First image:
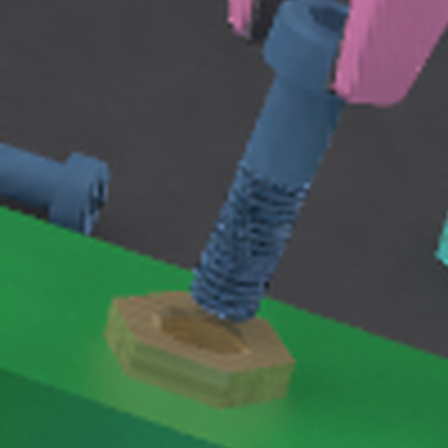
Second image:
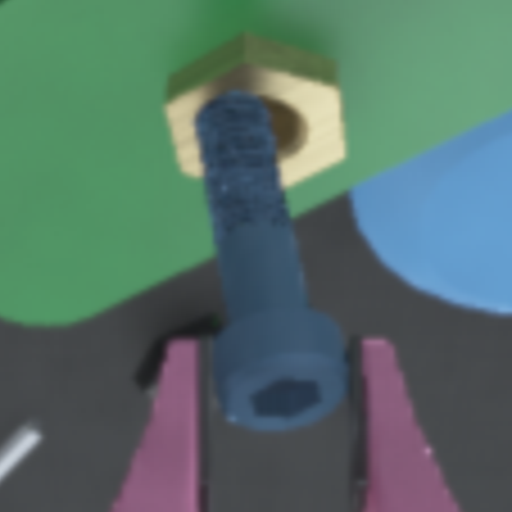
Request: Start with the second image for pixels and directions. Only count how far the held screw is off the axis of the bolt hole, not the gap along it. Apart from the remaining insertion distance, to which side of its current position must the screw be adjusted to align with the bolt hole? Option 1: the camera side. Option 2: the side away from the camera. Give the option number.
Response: 2

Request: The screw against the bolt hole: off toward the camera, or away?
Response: toward the camera

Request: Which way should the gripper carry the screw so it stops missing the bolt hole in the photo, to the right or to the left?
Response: It should carry it to the right.

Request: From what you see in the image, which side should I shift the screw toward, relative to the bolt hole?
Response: The right

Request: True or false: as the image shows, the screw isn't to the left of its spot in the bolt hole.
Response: False

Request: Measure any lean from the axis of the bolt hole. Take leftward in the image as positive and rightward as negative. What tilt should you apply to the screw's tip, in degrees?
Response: -9°

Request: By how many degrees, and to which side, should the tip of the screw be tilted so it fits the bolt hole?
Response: 9° to the right
